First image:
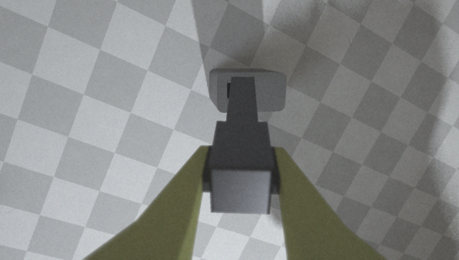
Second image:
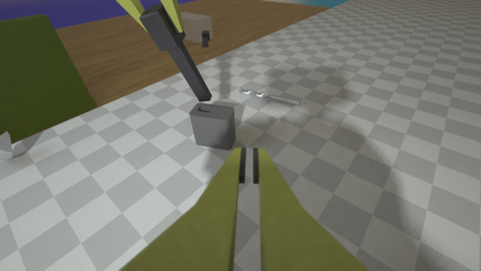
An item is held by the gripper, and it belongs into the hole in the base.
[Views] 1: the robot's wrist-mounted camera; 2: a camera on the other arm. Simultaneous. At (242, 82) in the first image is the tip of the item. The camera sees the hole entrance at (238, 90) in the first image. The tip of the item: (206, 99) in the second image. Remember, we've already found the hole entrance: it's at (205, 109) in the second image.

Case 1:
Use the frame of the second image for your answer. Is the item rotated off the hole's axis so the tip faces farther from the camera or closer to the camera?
farther

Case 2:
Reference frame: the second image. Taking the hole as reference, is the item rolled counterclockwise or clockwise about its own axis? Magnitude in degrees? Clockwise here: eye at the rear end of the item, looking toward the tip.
2° counterclockwise

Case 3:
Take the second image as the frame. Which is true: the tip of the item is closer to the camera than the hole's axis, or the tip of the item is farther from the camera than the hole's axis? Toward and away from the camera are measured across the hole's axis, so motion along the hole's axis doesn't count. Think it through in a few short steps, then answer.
The second image: tip at (206, 99), hole at (205, 109)
The first image: tip at (242, 82), hole at (238, 90)
Let g be the gap along the axis, d the offset away from the second image's camera, and s the offset to the right in the second image
s ≈ 2.7 mm
In the second image it looks 9.9 mm out along the axis: 0.84 g + 0.54 d = 9.9
In the first image it looks -0.4 mm out along the axis: 0.25 g - 0.83 d + 0.51 s = -0.4
Solving: g = 8.7 mm, d = 4.8 mm
Final answer: farther
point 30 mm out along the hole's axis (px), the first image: (251, 98)
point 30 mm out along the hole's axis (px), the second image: (200, 82)
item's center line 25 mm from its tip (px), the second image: (194, 80)
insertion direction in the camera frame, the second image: [0.03, 0.76, 0.65]
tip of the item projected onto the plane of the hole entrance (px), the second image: (207, 106)
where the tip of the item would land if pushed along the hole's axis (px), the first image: (239, 81)
